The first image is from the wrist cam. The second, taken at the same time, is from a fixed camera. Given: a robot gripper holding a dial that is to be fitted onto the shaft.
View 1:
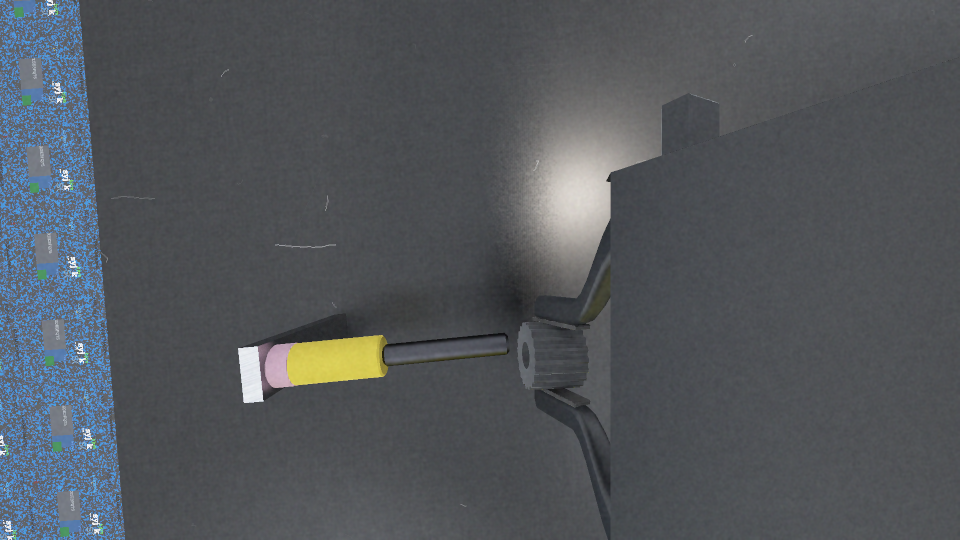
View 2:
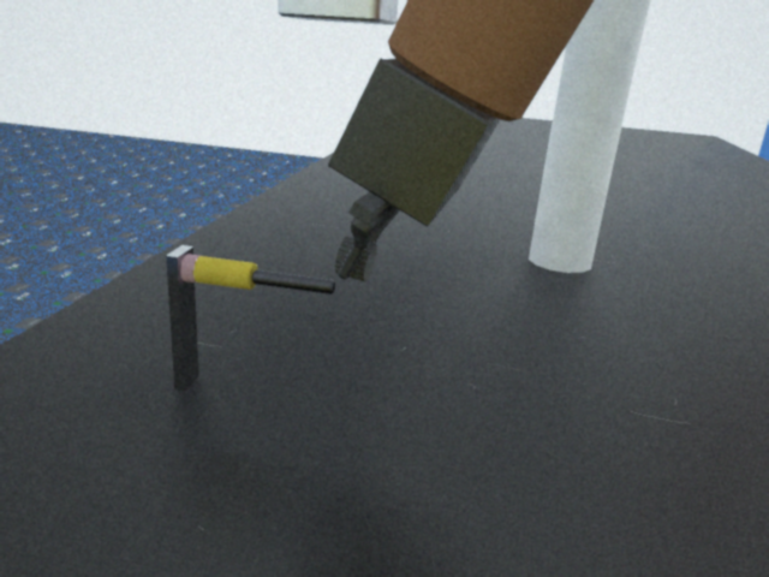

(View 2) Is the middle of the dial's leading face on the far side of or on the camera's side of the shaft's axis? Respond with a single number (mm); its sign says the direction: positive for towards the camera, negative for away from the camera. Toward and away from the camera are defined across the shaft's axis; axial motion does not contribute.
6.3
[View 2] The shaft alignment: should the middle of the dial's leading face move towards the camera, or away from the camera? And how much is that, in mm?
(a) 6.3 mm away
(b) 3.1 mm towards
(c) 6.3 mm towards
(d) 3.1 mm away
a
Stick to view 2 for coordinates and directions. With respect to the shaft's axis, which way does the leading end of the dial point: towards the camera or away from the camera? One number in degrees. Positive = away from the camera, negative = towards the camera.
3
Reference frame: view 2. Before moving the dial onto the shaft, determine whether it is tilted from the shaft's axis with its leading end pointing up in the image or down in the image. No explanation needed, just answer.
Up
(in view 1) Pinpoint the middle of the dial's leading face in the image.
[525, 355]
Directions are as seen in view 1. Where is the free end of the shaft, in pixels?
[508, 343]
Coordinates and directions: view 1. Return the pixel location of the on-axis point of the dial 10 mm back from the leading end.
[559, 354]
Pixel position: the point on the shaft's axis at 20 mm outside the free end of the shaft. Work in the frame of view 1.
[567, 337]
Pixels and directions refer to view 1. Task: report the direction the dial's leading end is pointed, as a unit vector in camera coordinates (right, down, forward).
[-0.99, 0.00, -0.14]
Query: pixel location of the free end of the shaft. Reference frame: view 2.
[334, 287]
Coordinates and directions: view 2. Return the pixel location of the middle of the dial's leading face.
[342, 254]
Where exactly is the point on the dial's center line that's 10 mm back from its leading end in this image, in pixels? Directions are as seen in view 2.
[361, 260]
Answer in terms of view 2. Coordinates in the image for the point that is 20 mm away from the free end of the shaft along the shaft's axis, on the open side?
[373, 292]
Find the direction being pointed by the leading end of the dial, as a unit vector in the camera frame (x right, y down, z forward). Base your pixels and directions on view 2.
[-0.94, -0.28, 0.17]
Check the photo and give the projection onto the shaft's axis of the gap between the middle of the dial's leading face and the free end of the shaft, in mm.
3.2 mm
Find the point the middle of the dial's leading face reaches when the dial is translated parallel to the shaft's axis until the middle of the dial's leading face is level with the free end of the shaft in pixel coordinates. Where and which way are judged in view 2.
[335, 254]
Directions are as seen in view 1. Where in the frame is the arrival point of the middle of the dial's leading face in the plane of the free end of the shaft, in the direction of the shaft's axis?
[514, 356]
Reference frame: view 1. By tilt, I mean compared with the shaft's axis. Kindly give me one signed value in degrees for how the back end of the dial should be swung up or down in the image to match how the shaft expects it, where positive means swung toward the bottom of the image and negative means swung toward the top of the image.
-4°
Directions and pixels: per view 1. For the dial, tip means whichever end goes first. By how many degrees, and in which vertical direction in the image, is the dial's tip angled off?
4° up
